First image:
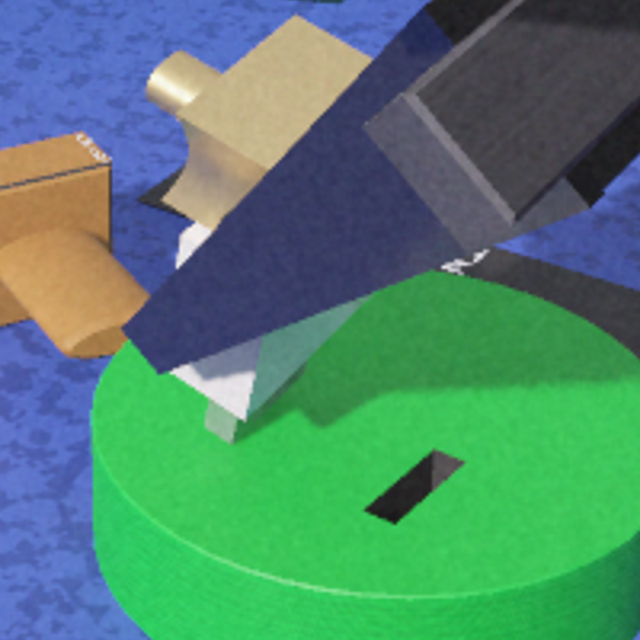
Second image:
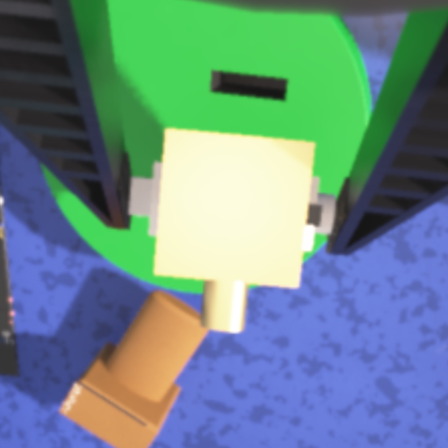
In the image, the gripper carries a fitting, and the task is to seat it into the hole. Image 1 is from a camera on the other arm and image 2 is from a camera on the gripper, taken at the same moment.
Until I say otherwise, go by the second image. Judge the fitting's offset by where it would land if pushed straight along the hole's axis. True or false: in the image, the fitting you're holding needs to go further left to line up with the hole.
False

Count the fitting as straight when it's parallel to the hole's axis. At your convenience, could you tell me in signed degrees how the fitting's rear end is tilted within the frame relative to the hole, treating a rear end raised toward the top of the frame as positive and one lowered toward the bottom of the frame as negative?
+14°

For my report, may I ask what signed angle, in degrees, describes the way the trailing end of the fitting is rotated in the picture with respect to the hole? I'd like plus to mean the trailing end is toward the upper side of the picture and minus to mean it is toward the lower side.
+14°

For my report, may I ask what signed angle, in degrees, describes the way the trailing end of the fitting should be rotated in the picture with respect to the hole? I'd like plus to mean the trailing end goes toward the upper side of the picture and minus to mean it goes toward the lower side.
-14°

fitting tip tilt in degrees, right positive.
-10

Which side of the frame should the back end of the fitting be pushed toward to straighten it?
Left

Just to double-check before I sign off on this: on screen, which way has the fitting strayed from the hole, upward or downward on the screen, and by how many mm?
Downward, 23.8 mm

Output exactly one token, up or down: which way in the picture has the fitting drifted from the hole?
down
